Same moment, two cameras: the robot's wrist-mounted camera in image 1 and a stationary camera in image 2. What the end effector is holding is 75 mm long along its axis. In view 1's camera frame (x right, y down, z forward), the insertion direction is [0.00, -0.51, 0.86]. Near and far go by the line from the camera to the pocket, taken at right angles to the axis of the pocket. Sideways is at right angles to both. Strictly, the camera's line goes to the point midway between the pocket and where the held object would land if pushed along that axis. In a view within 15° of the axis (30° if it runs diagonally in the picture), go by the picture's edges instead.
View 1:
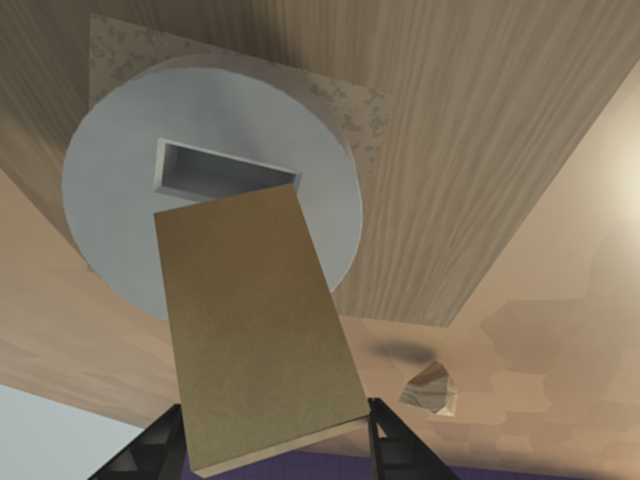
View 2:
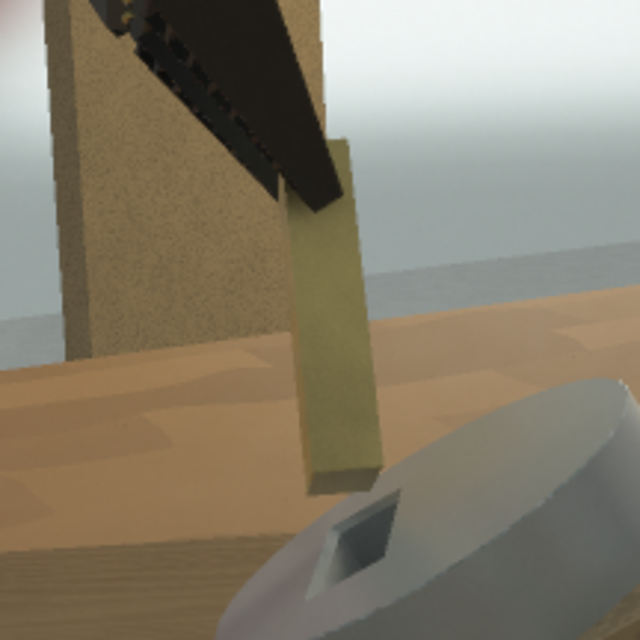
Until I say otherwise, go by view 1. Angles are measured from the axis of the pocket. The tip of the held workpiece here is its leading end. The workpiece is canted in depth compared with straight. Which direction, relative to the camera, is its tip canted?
Toward the camera
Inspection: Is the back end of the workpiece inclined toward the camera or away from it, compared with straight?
The back end is inclined 19° away from the camera.
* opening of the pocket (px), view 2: (355, 541)
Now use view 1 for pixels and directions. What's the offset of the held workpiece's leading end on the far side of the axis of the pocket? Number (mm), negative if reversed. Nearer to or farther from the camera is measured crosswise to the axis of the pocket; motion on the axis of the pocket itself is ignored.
+3.7
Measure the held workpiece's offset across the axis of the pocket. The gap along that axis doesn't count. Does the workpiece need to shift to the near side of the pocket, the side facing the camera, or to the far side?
near
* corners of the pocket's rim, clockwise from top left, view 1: (163, 144), (295, 176), (285, 217), (159, 188)
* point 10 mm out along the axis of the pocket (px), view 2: (331, 504)
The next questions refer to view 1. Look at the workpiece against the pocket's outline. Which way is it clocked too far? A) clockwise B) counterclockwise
B
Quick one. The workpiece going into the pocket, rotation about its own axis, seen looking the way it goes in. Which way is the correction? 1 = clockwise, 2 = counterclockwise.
1
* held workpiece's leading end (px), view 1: (227, 211)
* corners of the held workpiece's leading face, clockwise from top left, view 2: (312, 473), (384, 466), (371, 491), (306, 496)
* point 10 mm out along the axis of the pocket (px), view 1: (222, 194)
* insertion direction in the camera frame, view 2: [0.53, 0.85, 0.00]
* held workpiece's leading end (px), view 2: (343, 482)
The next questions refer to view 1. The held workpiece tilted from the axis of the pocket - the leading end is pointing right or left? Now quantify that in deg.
27° left
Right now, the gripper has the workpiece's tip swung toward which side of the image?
Left
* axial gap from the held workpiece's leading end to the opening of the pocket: 12.4 mm
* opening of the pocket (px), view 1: (227, 182)
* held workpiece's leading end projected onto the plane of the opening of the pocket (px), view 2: (372, 528)
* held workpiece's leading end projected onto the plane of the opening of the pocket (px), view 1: (233, 194)
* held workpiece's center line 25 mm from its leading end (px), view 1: (243, 275)
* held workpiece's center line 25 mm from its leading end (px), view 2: (332, 374)
